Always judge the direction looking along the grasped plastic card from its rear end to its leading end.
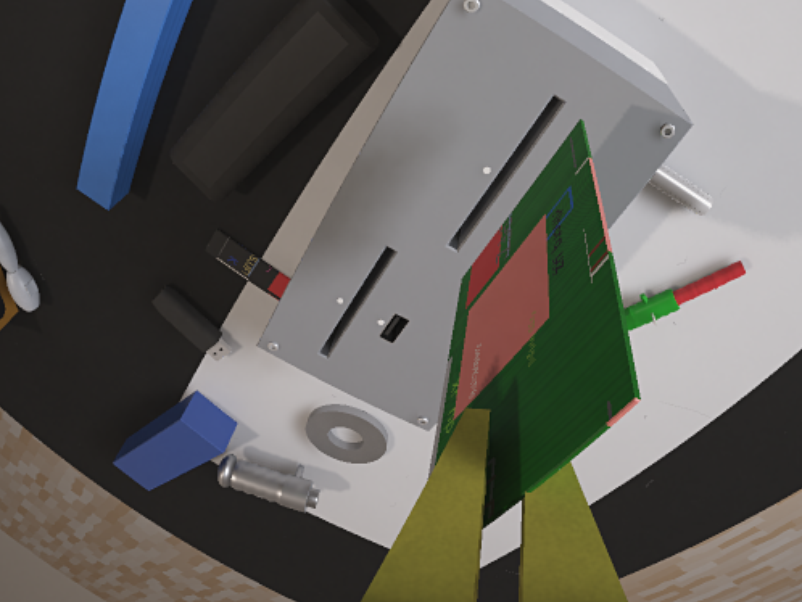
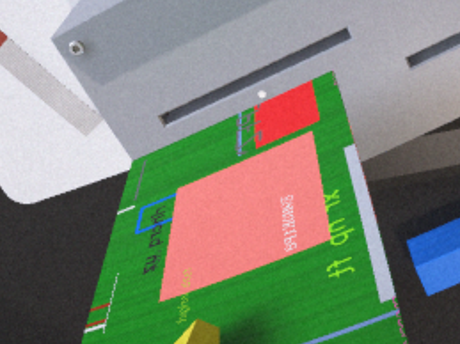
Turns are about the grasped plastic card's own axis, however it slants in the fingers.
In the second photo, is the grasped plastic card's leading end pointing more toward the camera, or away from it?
away
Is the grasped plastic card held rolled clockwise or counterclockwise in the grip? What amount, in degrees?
clockwise, 31°
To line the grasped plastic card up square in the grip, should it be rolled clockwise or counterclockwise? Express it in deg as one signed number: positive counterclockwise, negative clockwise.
31
